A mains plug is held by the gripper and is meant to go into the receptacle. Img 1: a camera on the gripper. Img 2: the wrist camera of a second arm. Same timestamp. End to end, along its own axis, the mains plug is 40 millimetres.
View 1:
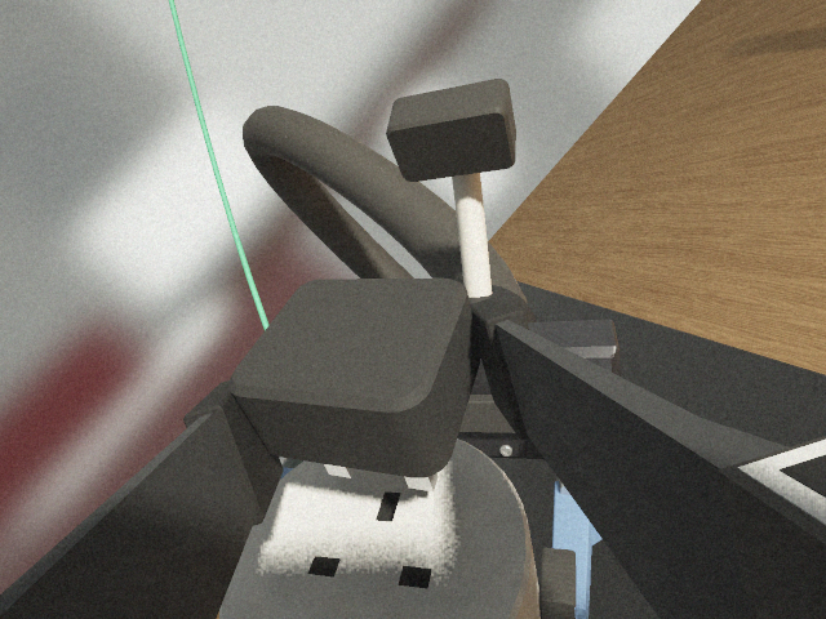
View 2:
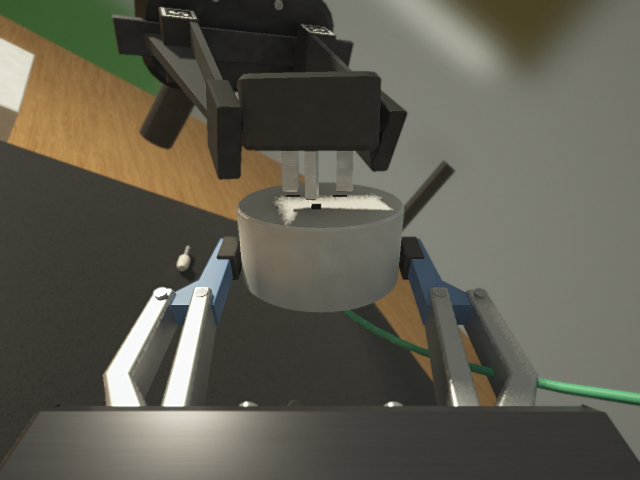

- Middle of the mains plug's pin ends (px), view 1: [395, 445]
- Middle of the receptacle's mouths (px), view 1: [380, 533]
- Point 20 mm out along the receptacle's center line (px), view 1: [357, 476]
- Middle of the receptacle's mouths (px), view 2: [316, 201]
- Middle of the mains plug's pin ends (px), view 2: [314, 195]
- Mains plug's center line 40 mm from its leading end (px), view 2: [313, 82]
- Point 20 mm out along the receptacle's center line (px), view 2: [316, 155]
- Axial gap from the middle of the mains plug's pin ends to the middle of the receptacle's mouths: 0.0082 m
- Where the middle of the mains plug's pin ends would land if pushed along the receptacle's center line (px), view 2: [314, 215]
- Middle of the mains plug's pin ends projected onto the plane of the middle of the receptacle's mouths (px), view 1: [402, 467]
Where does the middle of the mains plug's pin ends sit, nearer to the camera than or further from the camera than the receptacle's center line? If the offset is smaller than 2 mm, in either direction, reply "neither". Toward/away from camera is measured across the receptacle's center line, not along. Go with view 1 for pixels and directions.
Further
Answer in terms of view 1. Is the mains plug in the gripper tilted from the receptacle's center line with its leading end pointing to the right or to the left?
Right
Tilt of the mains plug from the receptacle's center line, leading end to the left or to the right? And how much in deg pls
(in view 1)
Right, 3°
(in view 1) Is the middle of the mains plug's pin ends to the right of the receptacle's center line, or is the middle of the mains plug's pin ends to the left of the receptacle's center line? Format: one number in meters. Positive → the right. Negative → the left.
0.0108
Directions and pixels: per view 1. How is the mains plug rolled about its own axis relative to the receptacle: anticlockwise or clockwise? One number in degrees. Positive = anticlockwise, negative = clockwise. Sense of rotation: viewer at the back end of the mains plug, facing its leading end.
-6
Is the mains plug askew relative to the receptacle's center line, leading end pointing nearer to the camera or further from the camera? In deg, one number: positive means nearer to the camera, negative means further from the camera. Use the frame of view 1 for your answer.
-5
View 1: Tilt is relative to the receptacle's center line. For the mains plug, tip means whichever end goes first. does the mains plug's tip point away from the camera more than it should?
yes
